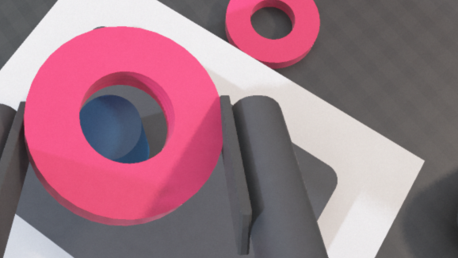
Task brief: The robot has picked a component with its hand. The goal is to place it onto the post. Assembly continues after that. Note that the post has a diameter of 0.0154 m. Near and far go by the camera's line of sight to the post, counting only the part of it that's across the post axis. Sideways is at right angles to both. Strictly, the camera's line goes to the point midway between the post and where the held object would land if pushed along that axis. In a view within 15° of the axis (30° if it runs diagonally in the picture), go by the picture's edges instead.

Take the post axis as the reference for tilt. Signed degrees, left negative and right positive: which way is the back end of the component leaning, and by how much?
+14.3°
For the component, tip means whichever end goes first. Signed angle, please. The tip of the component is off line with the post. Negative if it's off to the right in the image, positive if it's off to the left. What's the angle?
14.3°
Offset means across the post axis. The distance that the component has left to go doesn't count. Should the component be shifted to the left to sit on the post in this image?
Yes
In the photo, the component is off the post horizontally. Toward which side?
The right side
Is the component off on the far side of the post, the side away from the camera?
No
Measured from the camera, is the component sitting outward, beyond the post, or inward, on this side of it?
Inward
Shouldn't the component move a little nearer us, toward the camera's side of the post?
No
